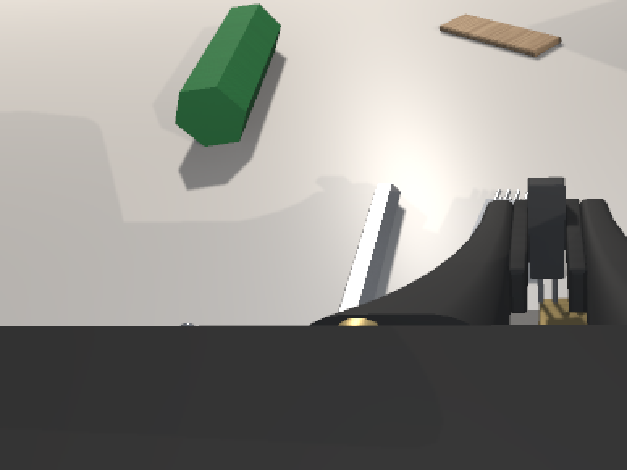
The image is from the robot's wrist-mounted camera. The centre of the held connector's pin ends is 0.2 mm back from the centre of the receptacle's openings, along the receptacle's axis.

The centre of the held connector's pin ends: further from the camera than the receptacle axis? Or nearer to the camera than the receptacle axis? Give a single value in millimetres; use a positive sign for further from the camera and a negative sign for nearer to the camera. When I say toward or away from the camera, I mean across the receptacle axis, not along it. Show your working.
Leading end at [547, 301], receptacle at [573, 313]
Gap along the axis ≈ 0.2 mm
Pushed straight in, it lands at [547, 302]
Its miss has a component of 11.9 px further from the camera
Scale that way ≈ 3.43 px/mm
Offset = 11.9 / 3.43 = 3.5 mm
=> 3.5
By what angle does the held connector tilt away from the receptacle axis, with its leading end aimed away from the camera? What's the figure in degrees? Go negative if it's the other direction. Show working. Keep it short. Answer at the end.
If it were straight, the held connector would be seen about 53° from end-on
It's seen about 55° from end-on
Its rear end leans 55 - 53 = 2° further from the camera, so its leading end points nearer to the camera
=> -2
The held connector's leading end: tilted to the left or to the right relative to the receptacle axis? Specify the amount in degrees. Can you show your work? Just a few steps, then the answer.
Leading end at [547, 301]
20 mm back along its center line: [546, 202]
If it were straight, that would be at [540, 204]
The difference has a component of 6.1 px to the right
At about 6.04 px/mm, that's 6.1 / 6.04 = 1.0 mm
Its rear end leans asin(1.0 / 20) = 3° that way, so its leading end points to the left
=> left, 3 degrees
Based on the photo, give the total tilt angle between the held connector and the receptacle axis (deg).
4 degrees
